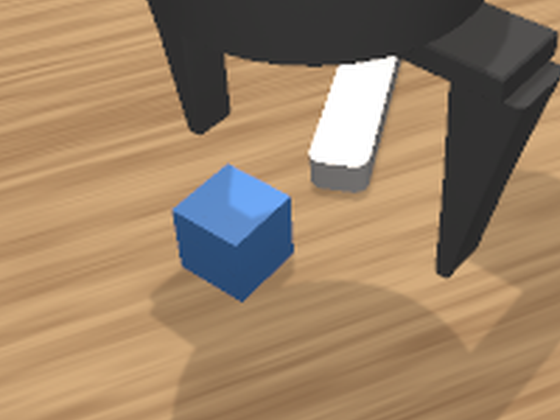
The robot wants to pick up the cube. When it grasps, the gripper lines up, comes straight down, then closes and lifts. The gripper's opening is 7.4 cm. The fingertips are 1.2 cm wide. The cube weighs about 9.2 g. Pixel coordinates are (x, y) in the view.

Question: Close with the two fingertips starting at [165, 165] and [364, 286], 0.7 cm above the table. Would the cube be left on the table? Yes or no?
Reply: No
